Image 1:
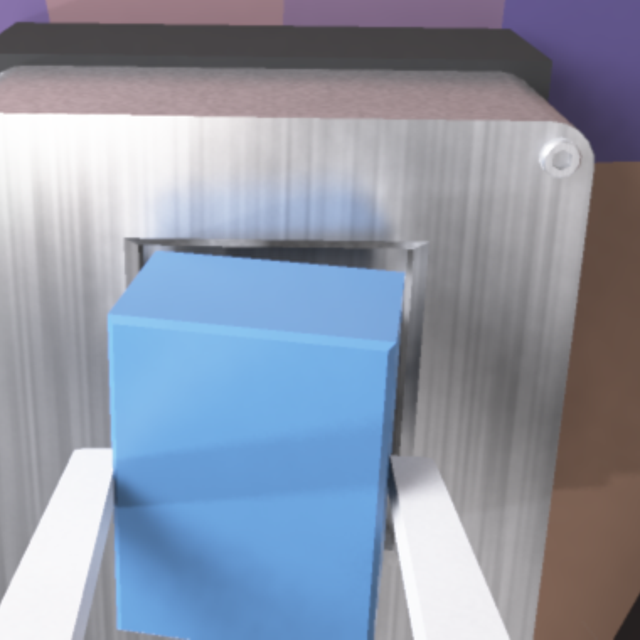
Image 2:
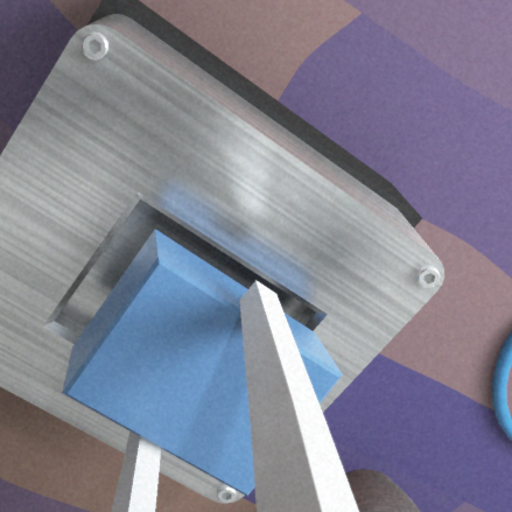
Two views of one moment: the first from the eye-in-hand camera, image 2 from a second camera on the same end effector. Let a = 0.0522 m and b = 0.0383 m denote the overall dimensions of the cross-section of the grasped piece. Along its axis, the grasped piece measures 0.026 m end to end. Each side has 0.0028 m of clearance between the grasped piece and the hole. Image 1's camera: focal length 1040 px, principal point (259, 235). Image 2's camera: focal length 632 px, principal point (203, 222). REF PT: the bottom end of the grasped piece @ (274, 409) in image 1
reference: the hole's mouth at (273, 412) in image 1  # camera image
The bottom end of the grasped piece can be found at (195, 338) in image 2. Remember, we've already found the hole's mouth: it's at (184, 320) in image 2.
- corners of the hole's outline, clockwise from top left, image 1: (136, 249), (415, 253), (394, 557), (146, 553)
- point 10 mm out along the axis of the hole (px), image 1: (273, 444)
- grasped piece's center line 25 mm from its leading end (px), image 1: (245, 498)
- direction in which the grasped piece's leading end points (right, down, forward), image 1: [0.18, -0.34, 0.92]
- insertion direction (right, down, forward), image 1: [0.01, -0.35, 0.94]
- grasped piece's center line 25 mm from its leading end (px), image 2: (205, 383)
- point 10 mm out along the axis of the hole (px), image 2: (183, 340)
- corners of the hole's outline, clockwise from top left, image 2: (139, 201), (317, 315), (223, 422), (52, 324)
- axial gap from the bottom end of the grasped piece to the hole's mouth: 5 mm
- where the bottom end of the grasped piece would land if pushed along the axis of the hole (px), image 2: (195, 327)
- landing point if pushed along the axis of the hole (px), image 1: (274, 392)
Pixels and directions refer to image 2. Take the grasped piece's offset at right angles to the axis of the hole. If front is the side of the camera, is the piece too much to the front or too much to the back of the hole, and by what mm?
Too much to the back, 2 mm.
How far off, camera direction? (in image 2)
2 mm too far from the camera.
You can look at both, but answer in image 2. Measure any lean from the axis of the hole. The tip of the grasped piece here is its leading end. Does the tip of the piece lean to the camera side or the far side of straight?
It leans to the far side, by 8°.
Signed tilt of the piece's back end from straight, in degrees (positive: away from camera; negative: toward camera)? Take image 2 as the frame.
-8°
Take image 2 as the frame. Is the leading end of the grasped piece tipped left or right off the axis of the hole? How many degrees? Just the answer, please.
left, 5°
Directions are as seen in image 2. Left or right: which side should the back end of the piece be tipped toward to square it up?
Left
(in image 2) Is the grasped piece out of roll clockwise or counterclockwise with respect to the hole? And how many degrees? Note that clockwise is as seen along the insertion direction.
clockwise, 1°
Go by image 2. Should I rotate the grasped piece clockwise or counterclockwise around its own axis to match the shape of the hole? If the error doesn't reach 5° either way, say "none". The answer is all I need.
none
